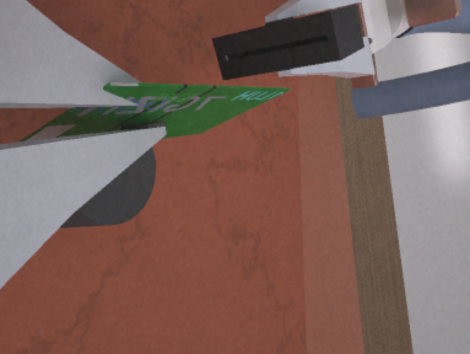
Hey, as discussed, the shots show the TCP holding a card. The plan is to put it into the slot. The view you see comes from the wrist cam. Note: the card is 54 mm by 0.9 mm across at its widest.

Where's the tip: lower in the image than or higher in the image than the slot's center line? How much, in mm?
21 mm lower

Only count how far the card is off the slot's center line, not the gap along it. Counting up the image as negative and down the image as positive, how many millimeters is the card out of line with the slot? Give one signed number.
+21 mm

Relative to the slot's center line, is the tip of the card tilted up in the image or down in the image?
Down

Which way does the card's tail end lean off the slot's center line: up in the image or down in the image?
Up

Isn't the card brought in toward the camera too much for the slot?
No

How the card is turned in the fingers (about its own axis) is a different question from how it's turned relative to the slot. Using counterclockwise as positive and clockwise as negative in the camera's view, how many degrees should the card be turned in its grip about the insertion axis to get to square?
-19°

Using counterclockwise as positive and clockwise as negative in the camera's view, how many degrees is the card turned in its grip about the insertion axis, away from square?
+19°

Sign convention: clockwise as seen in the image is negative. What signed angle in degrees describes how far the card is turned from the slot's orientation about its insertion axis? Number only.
16

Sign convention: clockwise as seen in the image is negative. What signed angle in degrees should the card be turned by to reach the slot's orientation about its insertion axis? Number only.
-16

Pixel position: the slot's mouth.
(273, 48)

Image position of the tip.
(242, 112)

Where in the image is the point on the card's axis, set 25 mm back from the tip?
(204, 114)

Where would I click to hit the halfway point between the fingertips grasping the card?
(153, 116)

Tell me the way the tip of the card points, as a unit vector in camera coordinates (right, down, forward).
[0.46, -0.01, 0.89]

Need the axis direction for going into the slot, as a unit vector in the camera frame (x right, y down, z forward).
[0.42, -0.27, 0.87]

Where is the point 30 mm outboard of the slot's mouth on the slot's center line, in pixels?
(238, 60)

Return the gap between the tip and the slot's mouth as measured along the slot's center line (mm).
22

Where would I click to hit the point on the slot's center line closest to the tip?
(248, 56)

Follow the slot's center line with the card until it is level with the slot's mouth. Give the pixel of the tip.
(266, 99)
